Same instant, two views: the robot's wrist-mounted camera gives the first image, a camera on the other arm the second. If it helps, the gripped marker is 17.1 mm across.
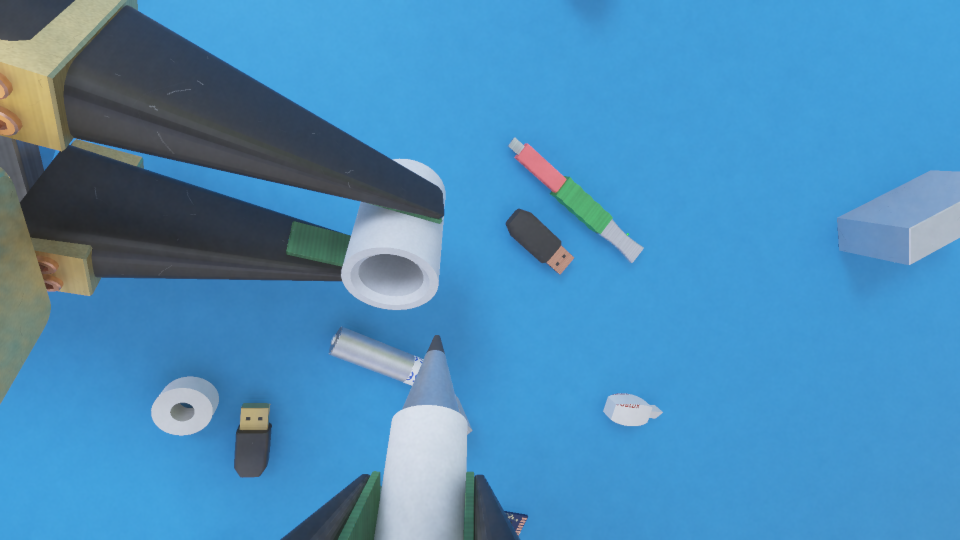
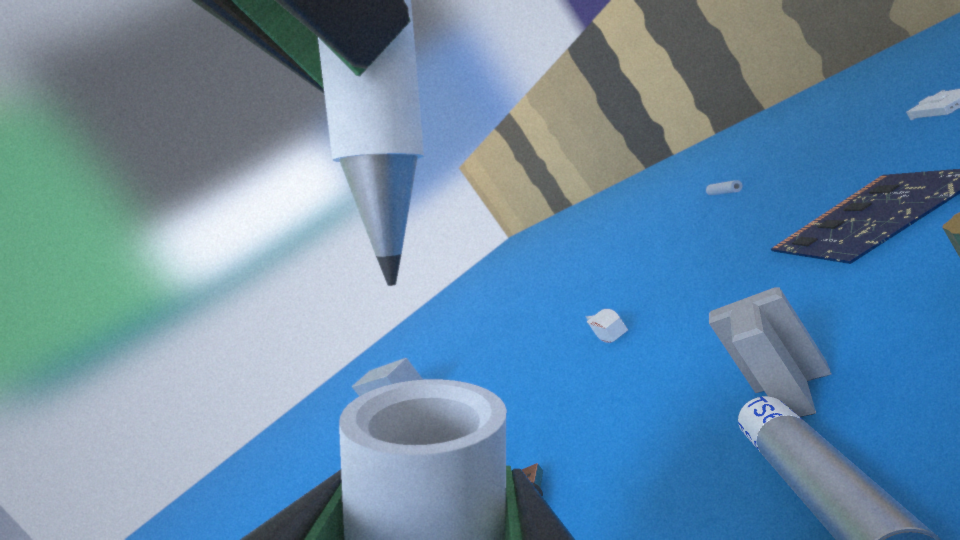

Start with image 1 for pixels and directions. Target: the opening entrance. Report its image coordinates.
[390, 281]
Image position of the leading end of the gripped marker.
[437, 336]
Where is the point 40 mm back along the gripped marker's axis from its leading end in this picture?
[423, 496]
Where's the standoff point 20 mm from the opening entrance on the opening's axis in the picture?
[380, 337]
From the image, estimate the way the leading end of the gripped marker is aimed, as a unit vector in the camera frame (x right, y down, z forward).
[0.00, -0.69, 0.72]
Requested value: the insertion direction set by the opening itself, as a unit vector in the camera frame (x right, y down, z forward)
[0.00, -0.74, 0.67]
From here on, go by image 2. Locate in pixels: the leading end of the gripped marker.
[391, 285]
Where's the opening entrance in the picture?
[424, 410]
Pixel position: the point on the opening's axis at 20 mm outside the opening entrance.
[422, 298]
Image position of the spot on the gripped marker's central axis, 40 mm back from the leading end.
[370, 73]
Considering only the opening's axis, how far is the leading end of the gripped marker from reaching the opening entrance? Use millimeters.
20.2 mm
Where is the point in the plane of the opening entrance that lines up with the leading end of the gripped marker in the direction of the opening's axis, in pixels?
[394, 381]
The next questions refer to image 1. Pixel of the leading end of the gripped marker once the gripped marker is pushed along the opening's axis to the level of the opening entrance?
[441, 279]
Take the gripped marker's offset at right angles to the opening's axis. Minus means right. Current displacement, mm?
-14.9 mm
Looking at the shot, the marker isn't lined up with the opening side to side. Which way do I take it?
Left
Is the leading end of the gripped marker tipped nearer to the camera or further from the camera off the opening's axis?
further
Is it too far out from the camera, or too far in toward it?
Too far in toward the camera, 3.6 mm.
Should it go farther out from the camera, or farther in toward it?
Farther out from the camera, 3.6 mm.
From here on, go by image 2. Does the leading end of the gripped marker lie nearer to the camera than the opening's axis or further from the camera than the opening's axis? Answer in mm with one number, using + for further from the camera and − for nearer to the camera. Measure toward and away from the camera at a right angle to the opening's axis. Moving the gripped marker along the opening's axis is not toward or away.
+14.3
